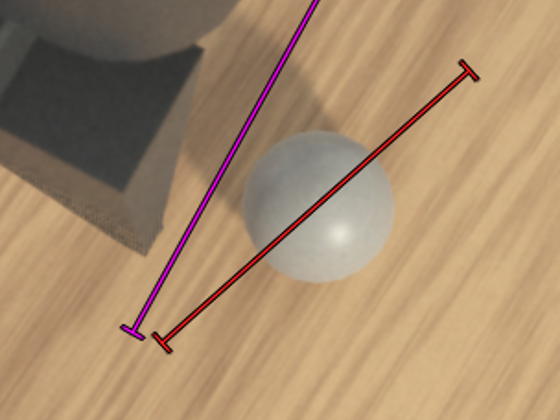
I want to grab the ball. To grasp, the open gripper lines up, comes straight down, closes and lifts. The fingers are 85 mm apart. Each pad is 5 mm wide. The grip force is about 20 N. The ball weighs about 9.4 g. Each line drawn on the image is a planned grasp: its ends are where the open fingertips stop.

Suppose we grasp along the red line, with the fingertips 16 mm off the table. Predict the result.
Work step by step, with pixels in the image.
Open fingertips: [162, 342] and [469, 70]
Way in: clear.
The fingers overlap it by 15 mm from their tips.
Width at the pads: 30 mm
Once gripped, the pads press on it about 10° from head-on.
Weight: about 9.4 g
Center of mass: [317, 206], 0 mm horizontally from the middle of where it's gripped
The pads can hold that.
Answer: It's held firmly, and lifts cleanly.
